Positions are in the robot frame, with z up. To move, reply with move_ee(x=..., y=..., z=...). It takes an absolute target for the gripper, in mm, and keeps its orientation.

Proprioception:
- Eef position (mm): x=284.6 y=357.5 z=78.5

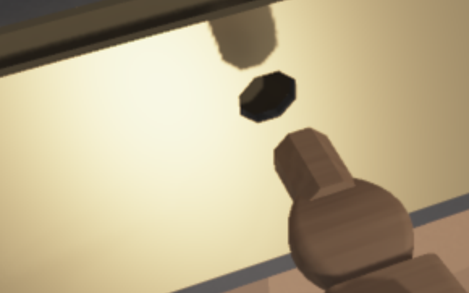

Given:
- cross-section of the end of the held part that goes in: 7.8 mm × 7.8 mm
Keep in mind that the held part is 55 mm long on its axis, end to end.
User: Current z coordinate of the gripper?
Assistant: 78.5
